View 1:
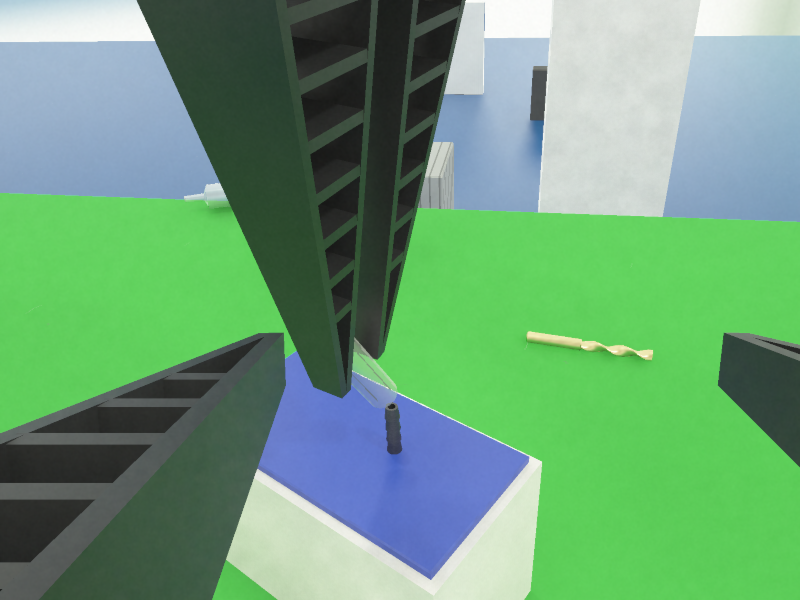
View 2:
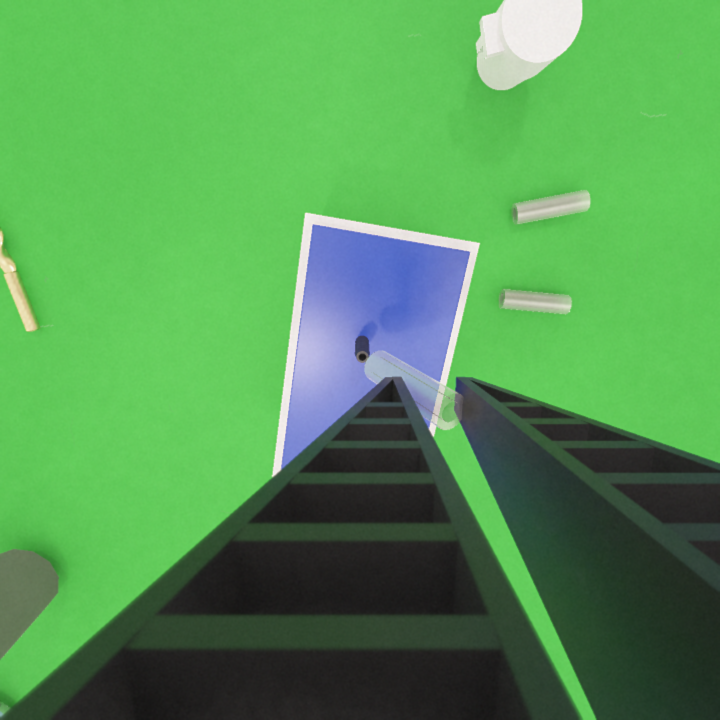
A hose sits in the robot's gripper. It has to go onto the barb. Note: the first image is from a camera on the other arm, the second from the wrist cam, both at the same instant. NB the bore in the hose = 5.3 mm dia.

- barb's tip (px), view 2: [362, 357]
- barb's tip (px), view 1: [391, 406]
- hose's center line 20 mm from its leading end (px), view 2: [419, 391]
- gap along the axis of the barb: 8.4 mm
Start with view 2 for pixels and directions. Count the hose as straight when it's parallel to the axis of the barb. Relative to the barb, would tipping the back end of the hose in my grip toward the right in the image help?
No
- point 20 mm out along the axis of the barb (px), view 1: [387, 353]
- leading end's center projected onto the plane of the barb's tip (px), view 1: [384, 415]
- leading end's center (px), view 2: [377, 365]
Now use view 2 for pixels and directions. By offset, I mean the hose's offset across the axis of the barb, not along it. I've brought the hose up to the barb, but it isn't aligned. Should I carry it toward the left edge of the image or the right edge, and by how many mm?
The left edge, 4.3 mm
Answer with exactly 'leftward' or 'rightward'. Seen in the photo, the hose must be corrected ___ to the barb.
leftward
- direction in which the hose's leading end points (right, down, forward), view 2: [-0.50, -0.33, 0.81]
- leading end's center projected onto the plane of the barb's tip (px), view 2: [376, 357]
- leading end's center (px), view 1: [382, 393]
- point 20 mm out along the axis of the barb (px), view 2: [362, 378]
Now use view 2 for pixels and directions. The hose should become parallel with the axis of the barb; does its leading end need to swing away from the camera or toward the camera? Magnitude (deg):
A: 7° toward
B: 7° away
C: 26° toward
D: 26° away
B
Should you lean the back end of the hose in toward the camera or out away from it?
toward
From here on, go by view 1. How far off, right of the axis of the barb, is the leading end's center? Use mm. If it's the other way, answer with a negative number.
-2.3
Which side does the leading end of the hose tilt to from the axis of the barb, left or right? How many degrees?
19° right
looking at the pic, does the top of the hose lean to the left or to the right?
left
